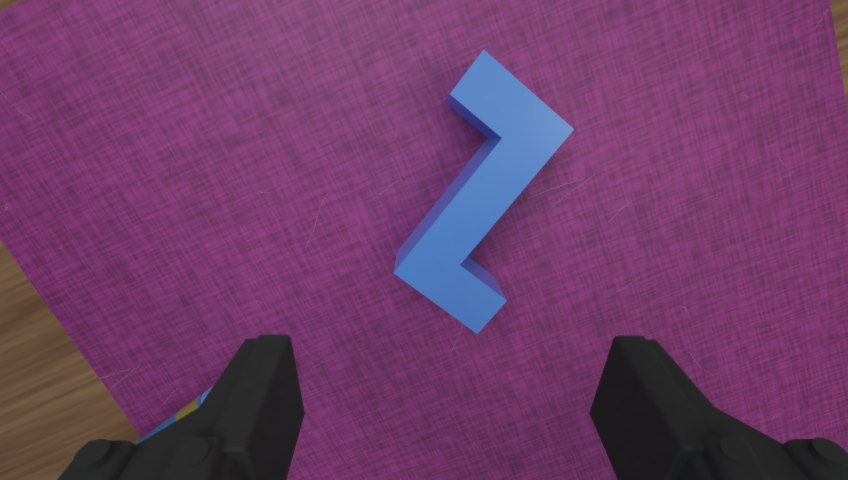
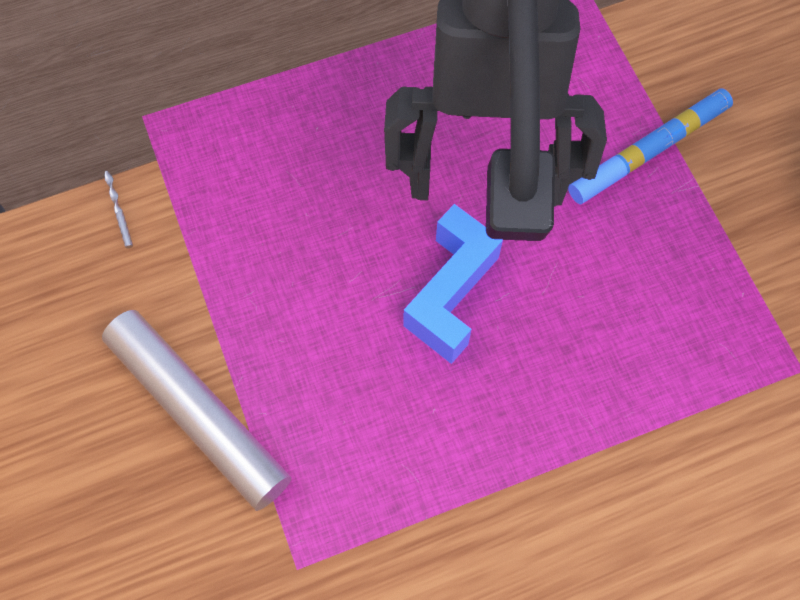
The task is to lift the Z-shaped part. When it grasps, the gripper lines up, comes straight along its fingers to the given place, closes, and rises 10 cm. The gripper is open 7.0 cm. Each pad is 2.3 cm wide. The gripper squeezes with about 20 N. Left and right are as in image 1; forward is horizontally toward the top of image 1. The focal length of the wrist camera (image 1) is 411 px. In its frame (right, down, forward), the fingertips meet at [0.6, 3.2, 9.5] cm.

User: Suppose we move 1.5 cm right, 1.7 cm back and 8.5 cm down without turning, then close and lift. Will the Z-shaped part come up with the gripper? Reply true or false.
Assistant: false

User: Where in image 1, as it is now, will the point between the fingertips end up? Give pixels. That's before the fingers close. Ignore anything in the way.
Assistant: [469, 301]

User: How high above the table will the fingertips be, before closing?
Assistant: 0.7 cm
